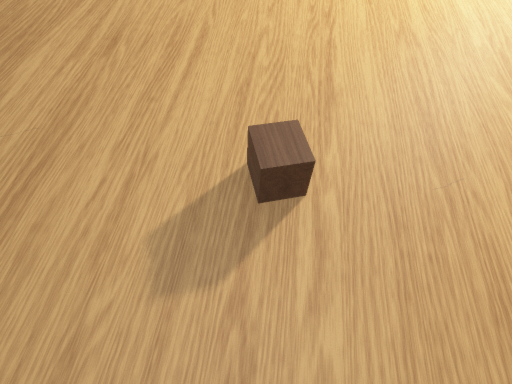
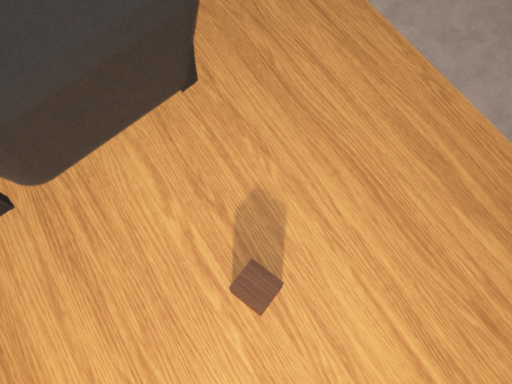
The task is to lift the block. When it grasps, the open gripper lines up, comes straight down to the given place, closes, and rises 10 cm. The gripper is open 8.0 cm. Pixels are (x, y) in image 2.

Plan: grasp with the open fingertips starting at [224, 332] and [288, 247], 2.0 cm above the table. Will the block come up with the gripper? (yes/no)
yes
